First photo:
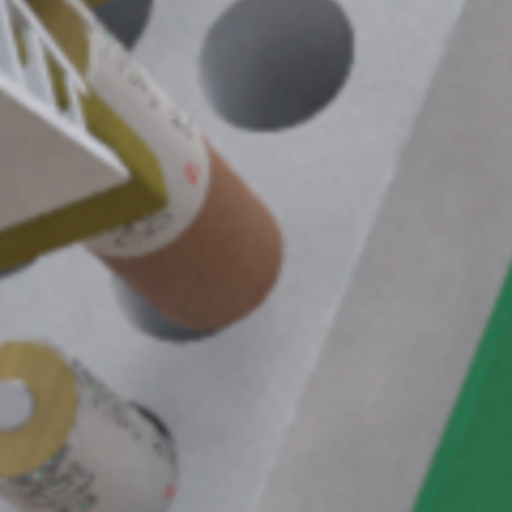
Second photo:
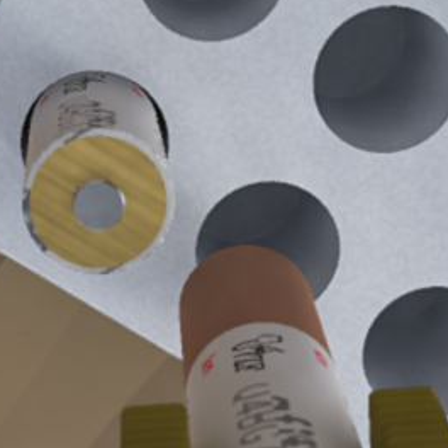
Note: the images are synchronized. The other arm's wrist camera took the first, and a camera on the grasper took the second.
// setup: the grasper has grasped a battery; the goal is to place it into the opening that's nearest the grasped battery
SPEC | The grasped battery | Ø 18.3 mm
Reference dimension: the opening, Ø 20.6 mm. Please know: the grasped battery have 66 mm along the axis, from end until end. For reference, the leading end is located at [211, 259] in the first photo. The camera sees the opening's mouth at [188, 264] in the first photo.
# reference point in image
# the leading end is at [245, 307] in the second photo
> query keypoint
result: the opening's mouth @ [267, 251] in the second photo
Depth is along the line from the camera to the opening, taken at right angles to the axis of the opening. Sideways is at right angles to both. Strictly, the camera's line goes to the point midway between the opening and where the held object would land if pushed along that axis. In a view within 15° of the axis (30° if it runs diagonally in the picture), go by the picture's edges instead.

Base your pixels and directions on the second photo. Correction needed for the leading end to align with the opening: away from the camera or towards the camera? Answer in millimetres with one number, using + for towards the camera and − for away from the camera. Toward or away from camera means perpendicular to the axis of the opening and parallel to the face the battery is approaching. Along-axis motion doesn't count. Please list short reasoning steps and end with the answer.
The second photo: leading end at [245, 307], opening at [267, 251]
The first photo: leading end at [211, 259], opening at [188, 264]
Let g be the gap along the axis, d the offset away from the second photo's camera, and s the offset to the right in the second photo
s ≈ -5.6 mm
In the second photo it looks 6.0 mm out along the axis: 0.34 g + 0.94 d + 0.04 s = 6.0
In the first photo it looks -1.4 mm out along the axis: 0.47 g - 0.16 d + 0.87 s = -1.4
Solving: g = 8.6 mm, d = 3.5 mm
Final answer: 3.5
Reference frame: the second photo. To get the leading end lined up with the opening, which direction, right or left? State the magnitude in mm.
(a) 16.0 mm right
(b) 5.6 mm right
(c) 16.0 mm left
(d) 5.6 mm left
b
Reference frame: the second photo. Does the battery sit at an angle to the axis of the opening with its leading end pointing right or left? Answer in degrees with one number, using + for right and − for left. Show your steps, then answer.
Leading end at [245, 307]
30 mm back along its center line: [263, 398]
If it were straight, that would be at [273, 397]
The difference has a component of 9.8 px left
At about 8.52 px/mm, that's 9.8 / 8.52 = 1.2 mm
Its tail end leans asin(1.2 / 30) = 2° that way, so its leading end points right
Final answer: 2
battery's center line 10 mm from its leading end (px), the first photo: [185, 233]
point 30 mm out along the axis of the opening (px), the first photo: [104, 177]
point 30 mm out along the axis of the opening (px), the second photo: [298, 328]
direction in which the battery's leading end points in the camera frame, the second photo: [0.01, -0.28, 0.96]
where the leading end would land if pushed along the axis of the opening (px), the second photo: [238, 286]
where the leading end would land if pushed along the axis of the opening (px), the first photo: [233, 282]
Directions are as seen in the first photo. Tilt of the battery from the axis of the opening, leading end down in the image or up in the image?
up
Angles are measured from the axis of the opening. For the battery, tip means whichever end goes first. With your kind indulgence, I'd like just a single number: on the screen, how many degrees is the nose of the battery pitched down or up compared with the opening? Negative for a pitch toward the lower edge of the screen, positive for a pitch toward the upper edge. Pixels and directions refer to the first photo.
+2°
